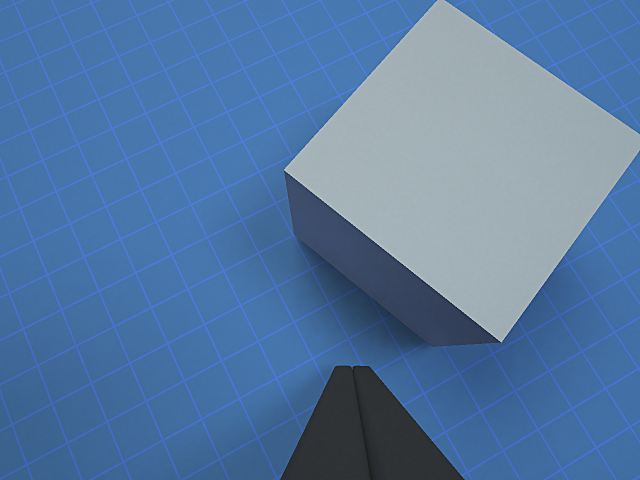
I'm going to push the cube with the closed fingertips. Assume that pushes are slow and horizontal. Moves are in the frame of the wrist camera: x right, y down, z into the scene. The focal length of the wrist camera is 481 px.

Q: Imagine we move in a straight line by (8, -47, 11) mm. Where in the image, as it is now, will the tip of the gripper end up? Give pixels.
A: (377, 197)

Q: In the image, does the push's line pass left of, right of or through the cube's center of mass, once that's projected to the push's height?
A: Left of it

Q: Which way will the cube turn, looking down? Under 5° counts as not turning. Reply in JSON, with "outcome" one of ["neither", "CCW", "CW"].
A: {"outcome": "CW"}
